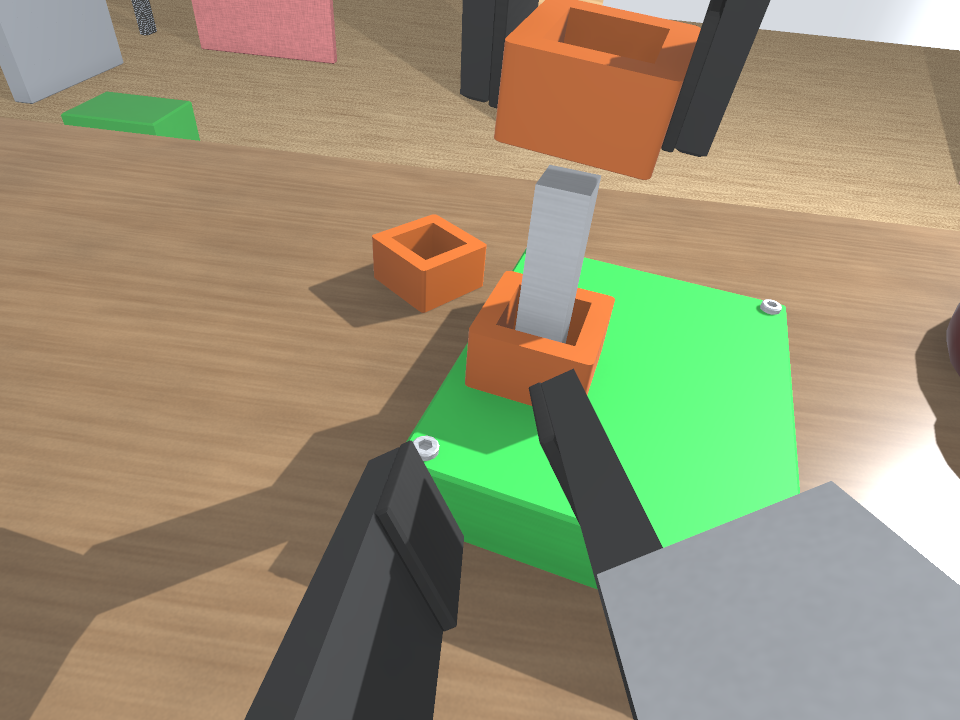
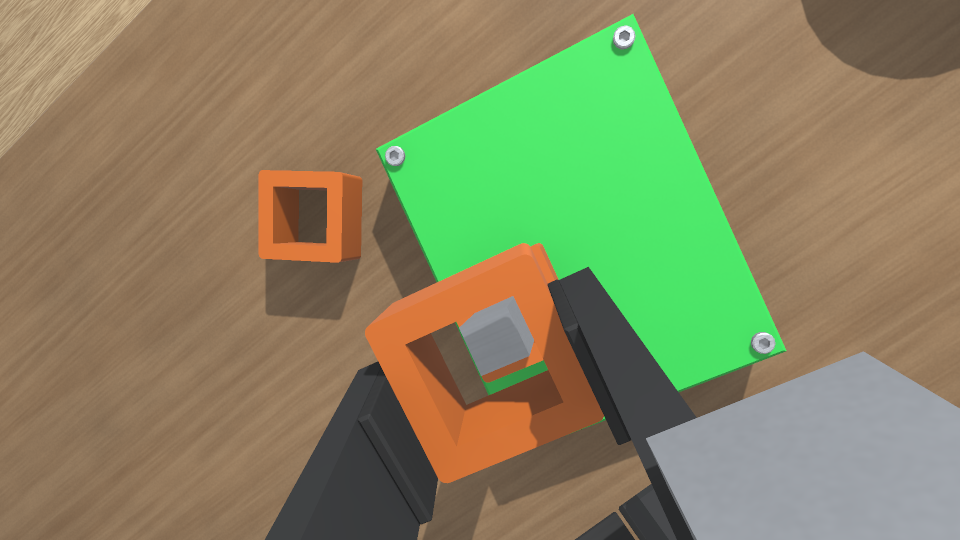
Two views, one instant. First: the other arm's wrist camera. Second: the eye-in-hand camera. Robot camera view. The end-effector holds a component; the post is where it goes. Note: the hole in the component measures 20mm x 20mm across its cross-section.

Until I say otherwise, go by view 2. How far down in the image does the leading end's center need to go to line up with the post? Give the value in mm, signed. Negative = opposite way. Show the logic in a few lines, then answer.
Leading end at [489, 342], post at [493, 341]
Gap along the axis ≈ 10.8 mm
Pushed straight on, it lands at [496, 332]
Its miss has a component of 9.9 px up in the image
Scale that way ≈ 4.45 px/mm
Offset = 9.9 / 4.45 = 2.2 mm
Answer: 2.2

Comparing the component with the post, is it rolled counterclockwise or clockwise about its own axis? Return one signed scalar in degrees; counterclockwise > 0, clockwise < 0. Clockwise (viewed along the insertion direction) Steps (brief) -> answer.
Across its leading end, its midline runs from [421, 372] to [560, 311]
Matched to the post, that would run from [421, 372] to [560, 311]
So it's rolled about 0°
Answer: 0

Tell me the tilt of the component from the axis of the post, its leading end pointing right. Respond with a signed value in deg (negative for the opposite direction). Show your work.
Leading end at [489, 342]
10 mm back along its center line: [486, 358]
If it were straight, that would be at [481, 354]
The difference has a component of 5.2 px right
At about 5.41 px/mm, that's 5.2 / 5.41 = 1.0 mm
Its back end leans asin(1.0 / 10) = 6° that way, so its leading end points left
Answer: -6

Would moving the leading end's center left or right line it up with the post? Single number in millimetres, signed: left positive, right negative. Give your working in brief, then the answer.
Leading end at [489, 342], post at [493, 341]
Gap along the axis ≈ 10.8 mm
Pushed straight on, it lands at [496, 332]
Its miss has a component of 2.8 px right
Scale that way ≈ 4.48 px/mm
Offset = 2.8 / 4.48 = 0.6 mm
Answer: 0.6

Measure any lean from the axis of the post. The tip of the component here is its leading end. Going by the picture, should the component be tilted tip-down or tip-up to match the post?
tip-down

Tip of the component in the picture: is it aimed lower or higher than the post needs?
higher
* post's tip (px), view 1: [569, 179]
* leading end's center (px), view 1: [587, 127]
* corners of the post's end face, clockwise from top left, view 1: [549, 164], [601, 175], [590, 196], [535, 184]
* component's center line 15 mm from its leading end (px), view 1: [605, 50]
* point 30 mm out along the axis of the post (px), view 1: [596, 23]
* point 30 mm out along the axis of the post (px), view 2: [468, 380]
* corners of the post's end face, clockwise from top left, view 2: [458, 327], [506, 306], [529, 355], [481, 376]
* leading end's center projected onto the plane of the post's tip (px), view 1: [577, 178]

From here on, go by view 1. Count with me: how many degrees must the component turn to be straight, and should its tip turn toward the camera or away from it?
6 degrees, toward the camera.

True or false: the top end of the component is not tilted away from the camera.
True

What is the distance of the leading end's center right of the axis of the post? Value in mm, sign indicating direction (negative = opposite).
1.8

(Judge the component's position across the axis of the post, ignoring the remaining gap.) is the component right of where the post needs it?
yes
